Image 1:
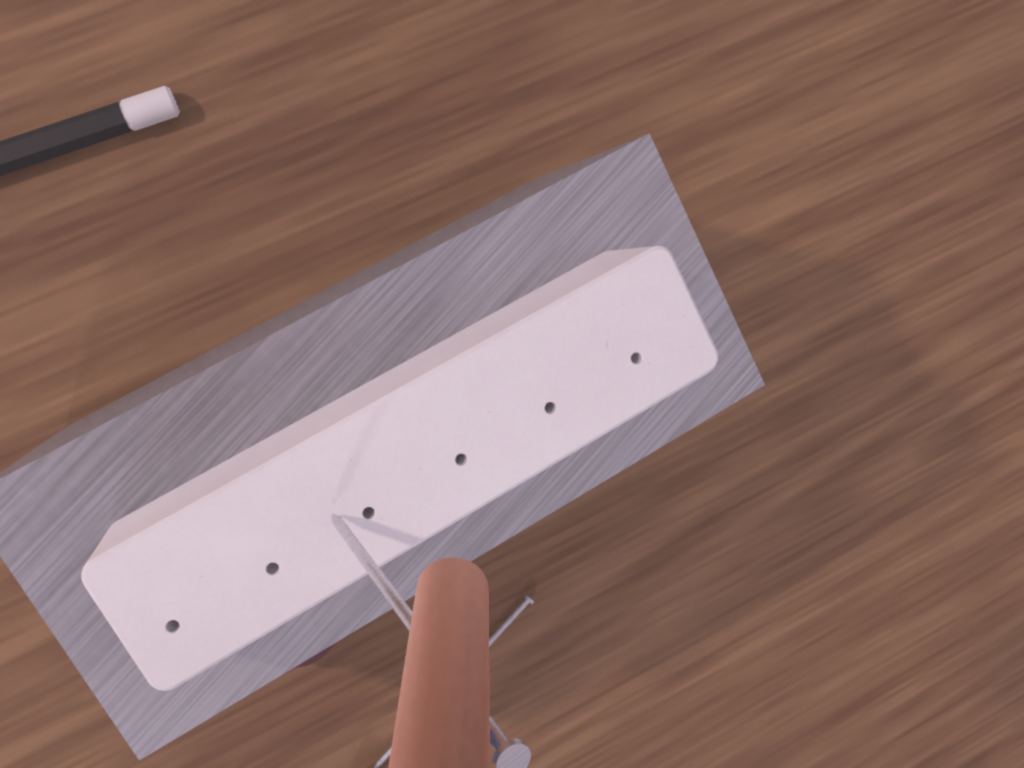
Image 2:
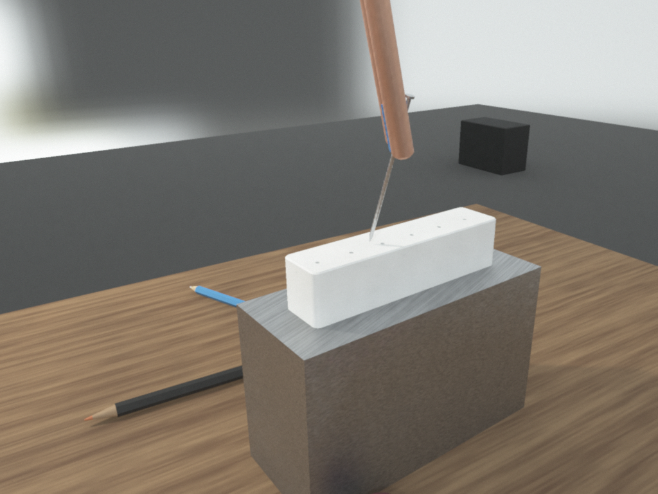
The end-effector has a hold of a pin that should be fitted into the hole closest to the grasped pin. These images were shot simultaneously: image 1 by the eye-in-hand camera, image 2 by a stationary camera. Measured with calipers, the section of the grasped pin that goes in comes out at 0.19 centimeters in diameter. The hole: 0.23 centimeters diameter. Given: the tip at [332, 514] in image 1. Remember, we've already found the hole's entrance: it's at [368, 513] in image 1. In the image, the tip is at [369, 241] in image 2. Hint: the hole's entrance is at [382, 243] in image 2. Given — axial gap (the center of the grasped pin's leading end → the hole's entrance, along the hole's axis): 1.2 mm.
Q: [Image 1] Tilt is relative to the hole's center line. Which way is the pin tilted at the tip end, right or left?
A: Left
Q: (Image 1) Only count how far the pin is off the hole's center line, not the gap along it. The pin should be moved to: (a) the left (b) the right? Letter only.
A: b
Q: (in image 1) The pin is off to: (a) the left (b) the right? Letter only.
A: a
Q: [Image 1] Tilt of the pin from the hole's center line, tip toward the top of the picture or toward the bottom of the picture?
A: up
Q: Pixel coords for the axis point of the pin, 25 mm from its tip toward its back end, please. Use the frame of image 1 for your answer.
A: [376, 574]
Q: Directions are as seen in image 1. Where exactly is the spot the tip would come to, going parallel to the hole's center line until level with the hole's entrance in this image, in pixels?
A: [331, 512]
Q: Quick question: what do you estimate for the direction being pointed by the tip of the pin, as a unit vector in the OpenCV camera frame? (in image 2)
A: [-0.20, 0.85, 0.49]
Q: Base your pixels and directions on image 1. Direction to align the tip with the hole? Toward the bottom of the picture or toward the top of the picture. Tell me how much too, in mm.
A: 0.5 mm down
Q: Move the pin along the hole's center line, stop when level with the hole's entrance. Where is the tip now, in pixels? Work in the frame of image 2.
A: [369, 243]
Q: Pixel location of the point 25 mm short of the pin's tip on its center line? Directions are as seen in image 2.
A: [382, 195]
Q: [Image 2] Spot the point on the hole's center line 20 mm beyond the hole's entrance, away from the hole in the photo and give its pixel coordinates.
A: [383, 204]
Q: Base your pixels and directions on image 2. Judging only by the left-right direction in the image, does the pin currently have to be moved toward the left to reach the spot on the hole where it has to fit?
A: No
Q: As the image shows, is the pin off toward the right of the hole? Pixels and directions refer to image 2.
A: No
